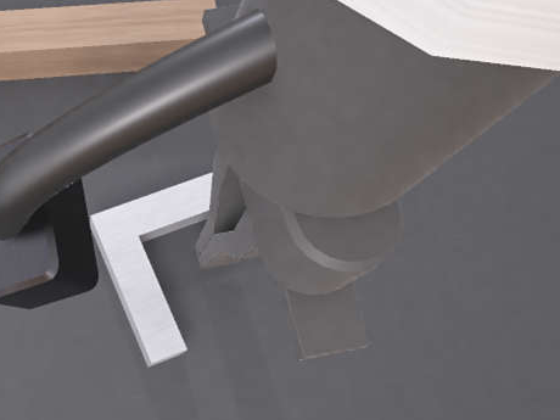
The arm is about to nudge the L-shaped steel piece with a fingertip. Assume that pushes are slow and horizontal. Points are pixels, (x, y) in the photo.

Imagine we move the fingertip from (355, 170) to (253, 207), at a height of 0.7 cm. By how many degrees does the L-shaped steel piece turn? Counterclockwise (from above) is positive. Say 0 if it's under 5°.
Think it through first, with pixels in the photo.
In the photo, it goes mostly left.
The center of mass is at (174, 237).
The push's line passes through the center of mass.
Pushing left, through the center of mass, slides it with almost no turn.
Answer: 0
